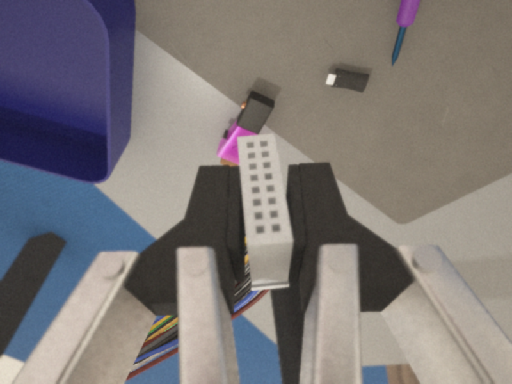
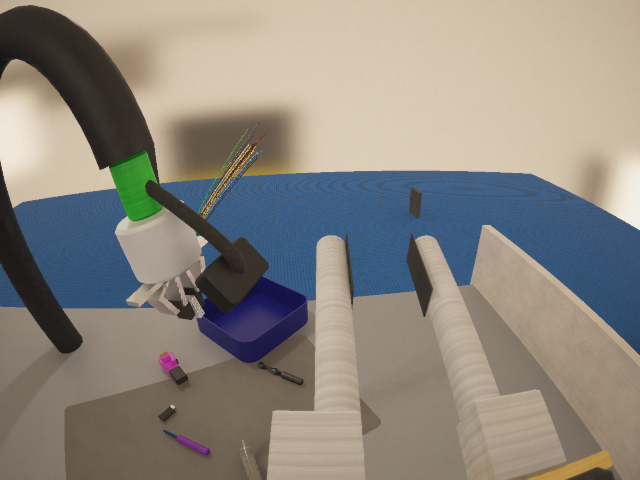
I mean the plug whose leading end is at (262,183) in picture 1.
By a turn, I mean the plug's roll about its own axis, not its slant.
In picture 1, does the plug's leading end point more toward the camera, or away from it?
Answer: Toward
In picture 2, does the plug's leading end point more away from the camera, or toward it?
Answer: Toward
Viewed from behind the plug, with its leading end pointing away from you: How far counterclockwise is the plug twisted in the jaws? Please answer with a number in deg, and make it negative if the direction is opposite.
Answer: -5.0
